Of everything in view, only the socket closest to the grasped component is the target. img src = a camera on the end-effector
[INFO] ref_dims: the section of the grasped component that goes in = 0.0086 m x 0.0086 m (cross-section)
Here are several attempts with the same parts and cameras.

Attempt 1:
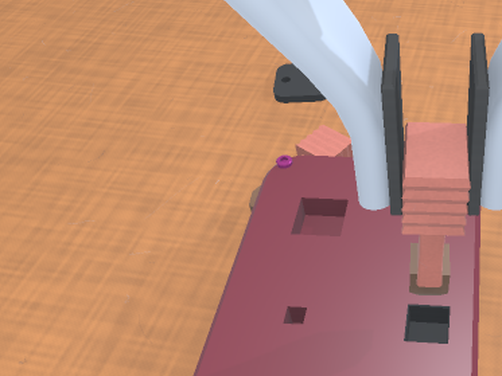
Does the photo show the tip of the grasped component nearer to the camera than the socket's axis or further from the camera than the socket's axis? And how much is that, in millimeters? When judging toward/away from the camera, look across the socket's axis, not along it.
2.8 mm further
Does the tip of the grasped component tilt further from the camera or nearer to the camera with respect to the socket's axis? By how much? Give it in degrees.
0°
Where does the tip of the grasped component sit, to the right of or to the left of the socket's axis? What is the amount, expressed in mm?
0.3 mm right
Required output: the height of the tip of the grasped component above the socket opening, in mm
11.3

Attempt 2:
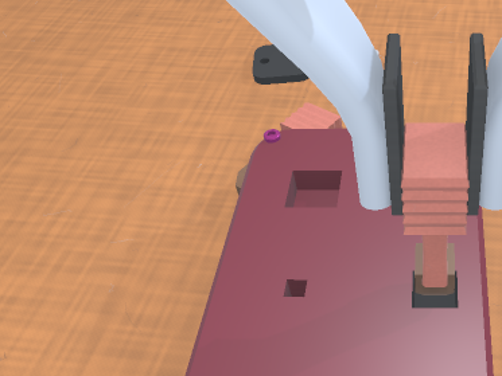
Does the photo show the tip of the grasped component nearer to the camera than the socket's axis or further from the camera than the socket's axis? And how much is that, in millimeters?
0.0 mm
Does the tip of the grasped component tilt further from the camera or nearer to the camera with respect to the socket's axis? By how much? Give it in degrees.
0°
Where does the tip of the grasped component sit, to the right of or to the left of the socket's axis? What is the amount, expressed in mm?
0.0 mm
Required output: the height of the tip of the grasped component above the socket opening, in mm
0.9

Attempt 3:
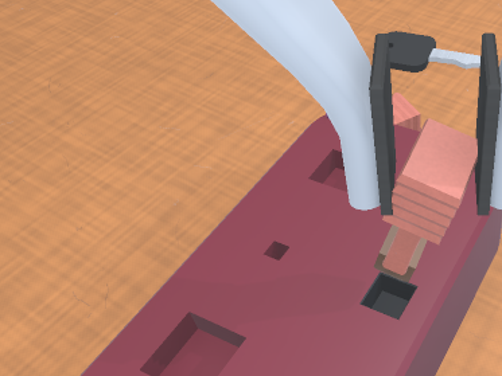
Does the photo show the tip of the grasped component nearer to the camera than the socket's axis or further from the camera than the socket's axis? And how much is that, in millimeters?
2.5 mm further
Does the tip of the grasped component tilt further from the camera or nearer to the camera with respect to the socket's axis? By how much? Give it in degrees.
10° further
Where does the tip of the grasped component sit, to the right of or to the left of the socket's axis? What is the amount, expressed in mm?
1.8 mm right
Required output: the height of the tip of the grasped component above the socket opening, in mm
7.3

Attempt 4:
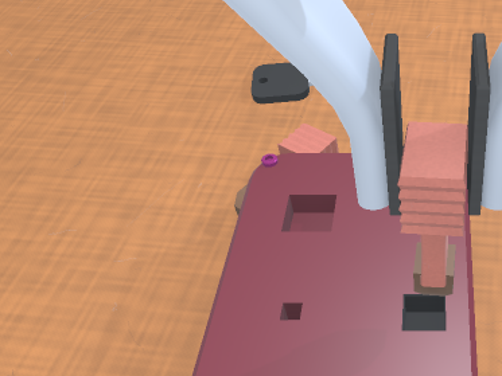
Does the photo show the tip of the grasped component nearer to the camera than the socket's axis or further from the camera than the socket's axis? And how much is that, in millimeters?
0.1 mm further
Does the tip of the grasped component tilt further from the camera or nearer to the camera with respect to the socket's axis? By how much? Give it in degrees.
0°
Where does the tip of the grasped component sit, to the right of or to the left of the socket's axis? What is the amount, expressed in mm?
2.6 mm right
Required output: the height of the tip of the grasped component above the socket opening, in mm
10.4
